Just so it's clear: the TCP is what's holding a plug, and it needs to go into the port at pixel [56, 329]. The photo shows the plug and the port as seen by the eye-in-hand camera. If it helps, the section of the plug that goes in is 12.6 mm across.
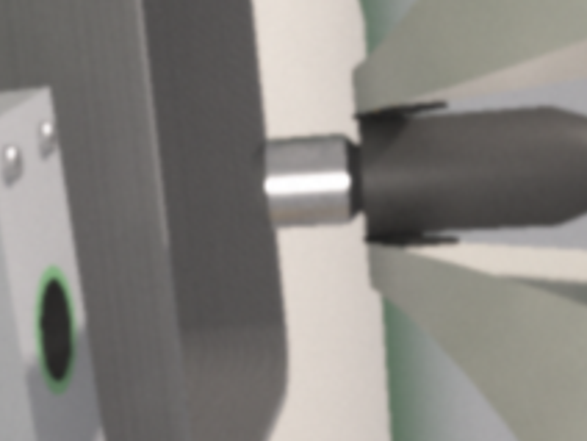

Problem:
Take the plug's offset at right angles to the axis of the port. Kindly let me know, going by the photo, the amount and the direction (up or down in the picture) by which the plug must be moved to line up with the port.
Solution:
Down, 17.3 mm
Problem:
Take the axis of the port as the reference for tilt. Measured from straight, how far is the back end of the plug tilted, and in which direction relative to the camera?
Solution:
5°, away from the camera
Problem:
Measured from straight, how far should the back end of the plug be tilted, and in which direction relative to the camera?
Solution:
5°, toward the camera
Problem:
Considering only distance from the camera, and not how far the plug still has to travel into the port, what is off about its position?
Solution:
It is too far from the camera
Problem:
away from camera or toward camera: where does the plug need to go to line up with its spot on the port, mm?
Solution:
toward camera, 26.5 mm
